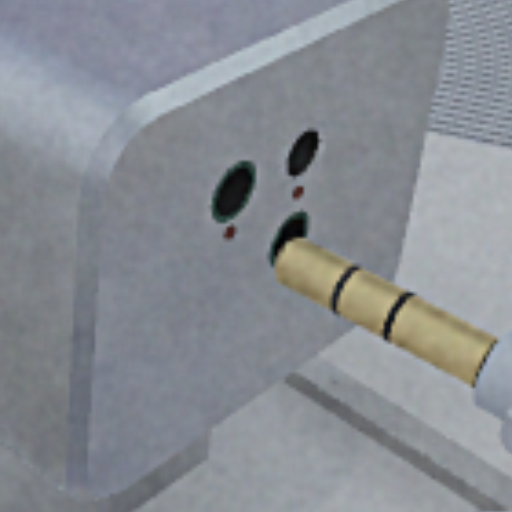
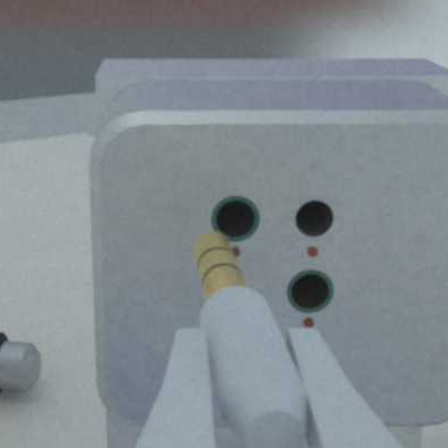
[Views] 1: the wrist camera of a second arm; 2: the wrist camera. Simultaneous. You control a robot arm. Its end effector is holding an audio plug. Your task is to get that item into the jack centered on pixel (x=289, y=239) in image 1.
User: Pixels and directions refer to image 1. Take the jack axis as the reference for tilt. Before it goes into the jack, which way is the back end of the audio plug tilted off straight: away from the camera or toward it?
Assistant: The back end is tilted 2° away from the camera.
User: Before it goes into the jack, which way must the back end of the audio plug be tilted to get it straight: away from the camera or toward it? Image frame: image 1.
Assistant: The back end must be tilted 2° toward the camera.
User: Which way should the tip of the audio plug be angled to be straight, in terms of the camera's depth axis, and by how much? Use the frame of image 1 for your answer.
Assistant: Away from the camera, 2°
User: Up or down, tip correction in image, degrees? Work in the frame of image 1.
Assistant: Up 3°
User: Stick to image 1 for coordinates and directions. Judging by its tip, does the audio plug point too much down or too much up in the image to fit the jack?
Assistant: down
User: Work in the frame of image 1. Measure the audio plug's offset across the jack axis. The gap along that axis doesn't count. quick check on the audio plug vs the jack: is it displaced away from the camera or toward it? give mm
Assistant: toward the camera, 24 mm
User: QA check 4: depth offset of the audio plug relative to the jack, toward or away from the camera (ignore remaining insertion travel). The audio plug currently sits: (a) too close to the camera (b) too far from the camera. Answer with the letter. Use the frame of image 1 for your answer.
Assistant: a
